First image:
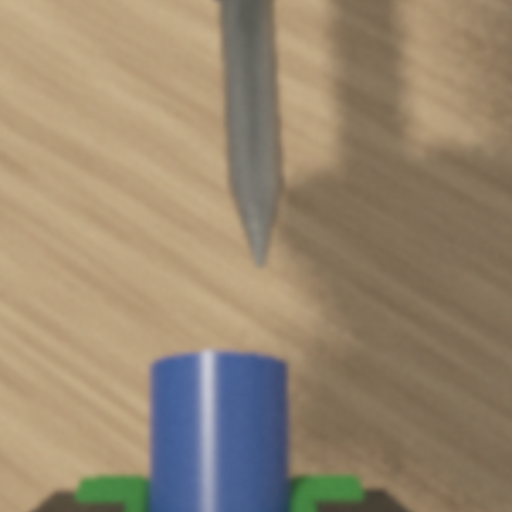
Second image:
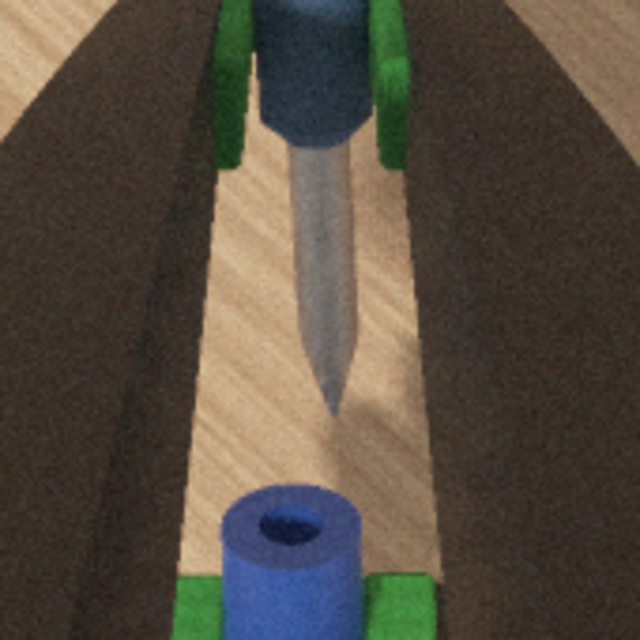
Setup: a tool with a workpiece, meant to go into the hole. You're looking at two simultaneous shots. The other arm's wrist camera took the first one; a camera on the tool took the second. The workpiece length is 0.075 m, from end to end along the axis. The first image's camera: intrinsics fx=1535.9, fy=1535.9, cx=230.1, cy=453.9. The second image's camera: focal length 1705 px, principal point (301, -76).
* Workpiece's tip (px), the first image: (260, 267)
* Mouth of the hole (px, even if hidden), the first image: (219, 366)
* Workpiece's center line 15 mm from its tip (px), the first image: (251, 104)
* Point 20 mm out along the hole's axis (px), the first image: (217, 142)
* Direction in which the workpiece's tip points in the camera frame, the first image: [0.05, 0.99, -0.15]
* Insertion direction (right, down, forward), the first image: [0.01, 0.99, -0.15]
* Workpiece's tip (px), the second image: (333, 414)
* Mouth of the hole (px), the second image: (291, 524)
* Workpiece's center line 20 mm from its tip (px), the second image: (321, 195)
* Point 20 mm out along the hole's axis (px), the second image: (287, 311)
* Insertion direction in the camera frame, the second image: [0.01, 0.96, 0.27]
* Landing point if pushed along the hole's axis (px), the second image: (334, 510)
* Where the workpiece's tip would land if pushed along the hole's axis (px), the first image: (261, 370)
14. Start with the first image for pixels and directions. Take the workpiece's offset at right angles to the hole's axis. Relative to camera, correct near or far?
Near
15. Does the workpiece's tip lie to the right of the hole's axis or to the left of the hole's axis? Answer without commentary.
Right
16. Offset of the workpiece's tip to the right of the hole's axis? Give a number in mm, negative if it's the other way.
+3.6
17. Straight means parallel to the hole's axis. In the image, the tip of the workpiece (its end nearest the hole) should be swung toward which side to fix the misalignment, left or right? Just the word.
left
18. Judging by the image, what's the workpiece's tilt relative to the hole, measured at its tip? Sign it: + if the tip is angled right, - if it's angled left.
2°
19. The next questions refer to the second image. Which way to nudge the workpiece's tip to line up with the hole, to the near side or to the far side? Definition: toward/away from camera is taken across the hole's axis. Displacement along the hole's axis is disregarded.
Near side
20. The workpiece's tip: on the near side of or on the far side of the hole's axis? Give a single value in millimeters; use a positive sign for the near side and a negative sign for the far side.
-1.9
